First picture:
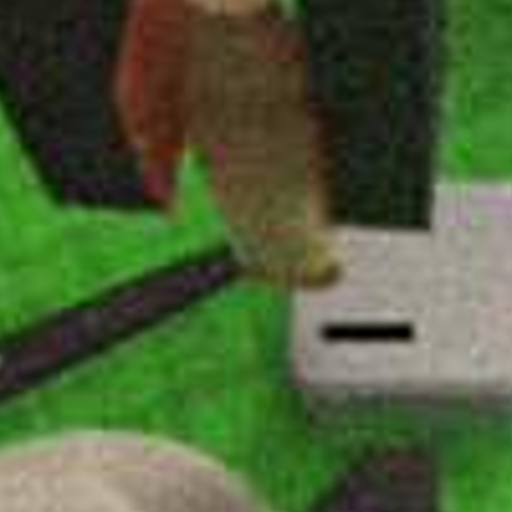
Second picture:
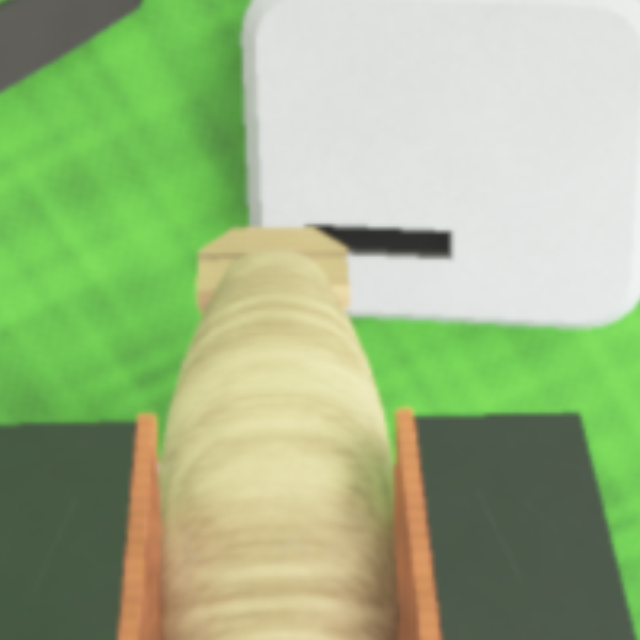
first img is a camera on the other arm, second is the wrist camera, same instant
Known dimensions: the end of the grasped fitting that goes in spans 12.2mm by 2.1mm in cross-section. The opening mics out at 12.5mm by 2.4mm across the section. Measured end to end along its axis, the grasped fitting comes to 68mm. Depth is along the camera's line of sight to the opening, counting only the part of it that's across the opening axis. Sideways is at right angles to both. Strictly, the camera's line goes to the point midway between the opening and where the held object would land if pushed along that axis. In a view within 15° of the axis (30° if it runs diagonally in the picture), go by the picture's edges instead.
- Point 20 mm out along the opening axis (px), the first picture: (333, 271)
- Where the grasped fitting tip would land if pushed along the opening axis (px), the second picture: (284, 195)
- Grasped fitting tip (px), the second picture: (272, 233)
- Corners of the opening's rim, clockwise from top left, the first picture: (323, 325), (413, 324), (412, 340), (322, 341)
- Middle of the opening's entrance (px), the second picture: (378, 241)
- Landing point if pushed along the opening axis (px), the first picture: (311, 306)
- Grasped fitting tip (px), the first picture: (298, 286)
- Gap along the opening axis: 7 mm
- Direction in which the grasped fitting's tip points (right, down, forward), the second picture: [-0.03, -0.45, 0.89]
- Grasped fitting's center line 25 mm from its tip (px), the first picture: (278, 200)

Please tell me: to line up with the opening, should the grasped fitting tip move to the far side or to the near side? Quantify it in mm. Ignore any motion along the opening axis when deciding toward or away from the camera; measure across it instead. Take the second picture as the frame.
2 mm to the far side

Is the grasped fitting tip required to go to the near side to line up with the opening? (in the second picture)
No
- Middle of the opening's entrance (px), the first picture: (367, 333)
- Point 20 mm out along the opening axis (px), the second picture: (351, 365)
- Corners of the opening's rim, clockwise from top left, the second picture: (308, 226), (449, 233), (449, 256), (308, 249)

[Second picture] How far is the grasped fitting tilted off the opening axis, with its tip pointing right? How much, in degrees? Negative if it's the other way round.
-9

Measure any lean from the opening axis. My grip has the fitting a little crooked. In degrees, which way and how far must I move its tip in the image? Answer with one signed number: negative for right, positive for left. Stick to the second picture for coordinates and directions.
-9°
